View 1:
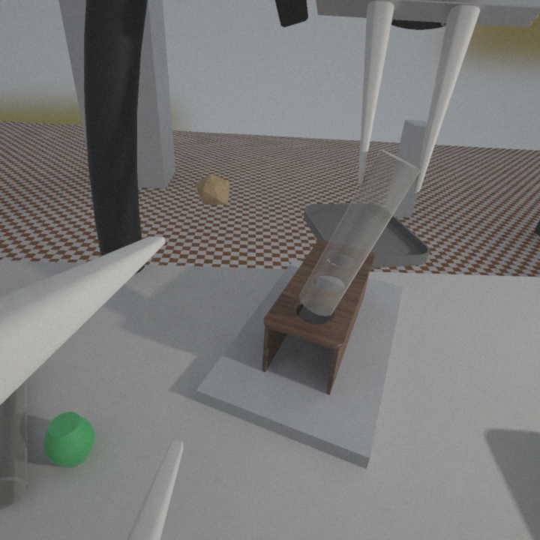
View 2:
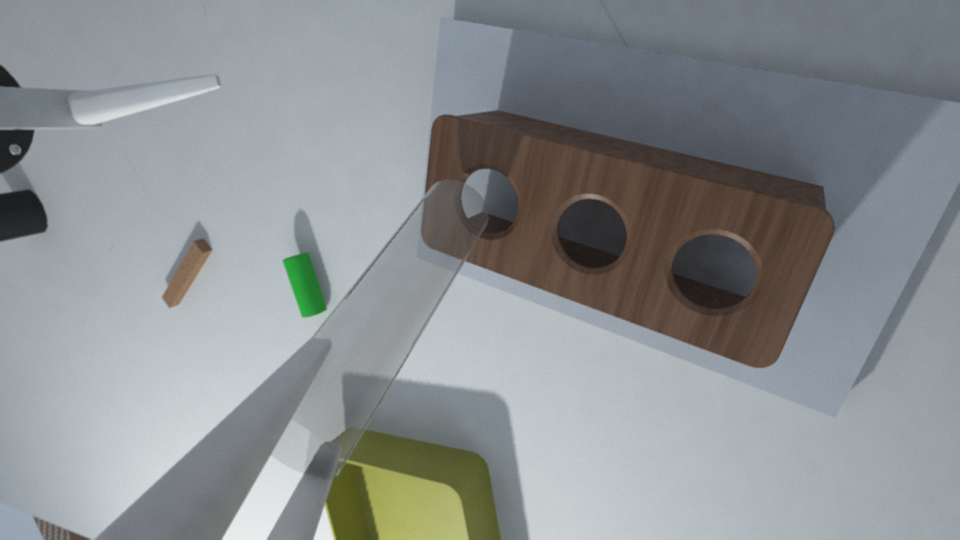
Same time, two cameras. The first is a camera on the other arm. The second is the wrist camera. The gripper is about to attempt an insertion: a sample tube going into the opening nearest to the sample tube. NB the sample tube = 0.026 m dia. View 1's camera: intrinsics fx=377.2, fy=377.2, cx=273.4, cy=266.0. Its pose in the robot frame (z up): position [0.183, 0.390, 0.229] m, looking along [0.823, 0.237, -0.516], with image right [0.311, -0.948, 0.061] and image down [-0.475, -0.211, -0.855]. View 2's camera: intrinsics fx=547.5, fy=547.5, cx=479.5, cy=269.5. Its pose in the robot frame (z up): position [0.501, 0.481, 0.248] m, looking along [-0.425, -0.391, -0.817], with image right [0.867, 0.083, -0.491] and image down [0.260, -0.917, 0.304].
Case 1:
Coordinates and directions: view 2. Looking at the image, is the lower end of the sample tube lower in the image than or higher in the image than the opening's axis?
higher

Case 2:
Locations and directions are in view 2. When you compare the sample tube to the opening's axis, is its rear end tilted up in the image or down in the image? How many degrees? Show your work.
Tip at (457, 207)
50 mm back along its center line: (400, 290)
If it were straight, that would be at (374, 241)
The difference has a component of 56.0 px down in the image
At about 3.15 px/mm, that's 56.0 / 3.15 = 17.8 mm
Its rear end leans asin(17.8 / 50) = 21° that way, so its tip points up in the image
Answer: down, 21°

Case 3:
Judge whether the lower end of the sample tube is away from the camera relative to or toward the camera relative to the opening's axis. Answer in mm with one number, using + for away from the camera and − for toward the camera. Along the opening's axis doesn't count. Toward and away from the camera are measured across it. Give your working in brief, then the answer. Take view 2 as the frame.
View 2: tip at (457, 207), opening at (486, 202)
View 1: tip at (315, 304), opening at (313, 310)
Let g be the gap along the axis, d the offset away from view 2's camera, and s the offset downward in view 2
s ≈ -2.5 mm
In view 2 it looks 11.1 mm out along the axis: 0.52 g + 0.85 d + 0.01 s = 11.1
In view 1 it looks 4.2 mm out along the axis: 0.8 g - 0.55 d + 0.24 s = 4.2
Solving: g = 10.6 mm, d = 6.6 mm
Answer: 6.6
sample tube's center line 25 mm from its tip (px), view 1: (331, 276)
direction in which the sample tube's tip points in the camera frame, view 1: [-0.41, 0.81, 0.42]
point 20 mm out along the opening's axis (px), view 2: (460, 213)
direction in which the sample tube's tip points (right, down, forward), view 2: [0.34, -0.61, 0.71]
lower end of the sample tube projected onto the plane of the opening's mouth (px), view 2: (471, 202)
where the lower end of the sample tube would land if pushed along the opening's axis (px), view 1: (313, 316)
